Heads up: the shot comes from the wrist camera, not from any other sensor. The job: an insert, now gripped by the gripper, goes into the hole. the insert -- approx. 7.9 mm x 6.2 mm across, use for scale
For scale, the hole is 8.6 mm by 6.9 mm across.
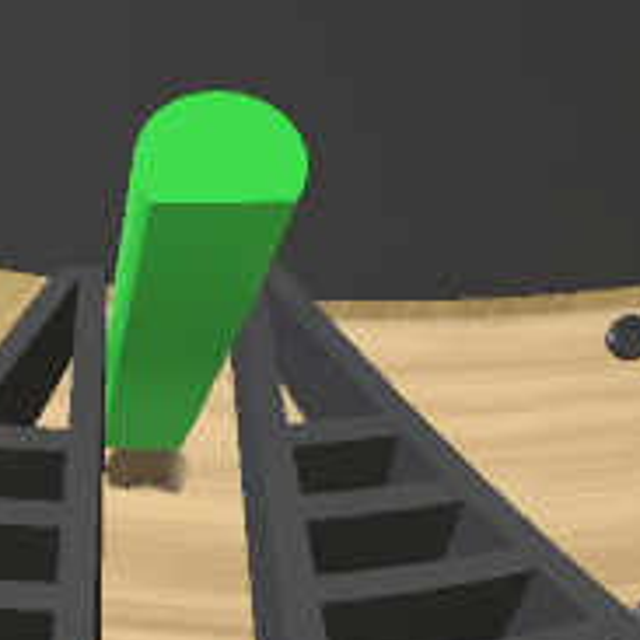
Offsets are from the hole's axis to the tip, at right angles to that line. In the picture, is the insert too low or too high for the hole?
It's too low in the picture.

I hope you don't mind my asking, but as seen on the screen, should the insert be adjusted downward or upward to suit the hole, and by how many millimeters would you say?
Upward, 3.0 mm

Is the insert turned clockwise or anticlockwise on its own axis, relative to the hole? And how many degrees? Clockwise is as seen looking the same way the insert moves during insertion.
7.7° anticlockwise

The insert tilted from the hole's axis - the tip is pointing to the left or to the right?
Left

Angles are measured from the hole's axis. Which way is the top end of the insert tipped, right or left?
It's tipped right.

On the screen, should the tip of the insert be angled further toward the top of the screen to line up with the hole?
No

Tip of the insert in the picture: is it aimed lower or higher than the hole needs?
higher
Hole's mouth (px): (147, 470)
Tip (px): (140, 425)
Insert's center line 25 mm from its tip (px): (166, 346)
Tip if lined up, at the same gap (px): (149, 395)
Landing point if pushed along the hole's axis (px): (140, 494)
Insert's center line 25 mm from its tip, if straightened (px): (141, 328)
